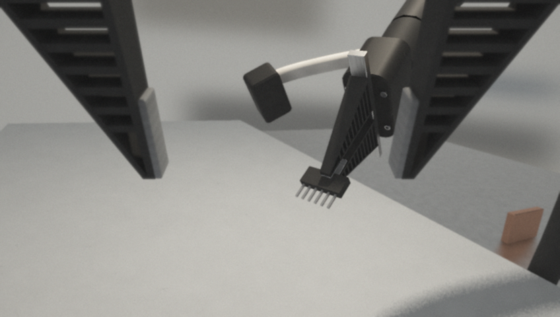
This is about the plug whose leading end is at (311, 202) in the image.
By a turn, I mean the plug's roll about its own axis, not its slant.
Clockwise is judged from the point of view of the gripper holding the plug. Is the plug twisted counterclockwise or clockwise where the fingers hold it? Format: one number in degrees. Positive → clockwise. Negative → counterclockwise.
5
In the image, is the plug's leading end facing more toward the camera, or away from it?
Toward
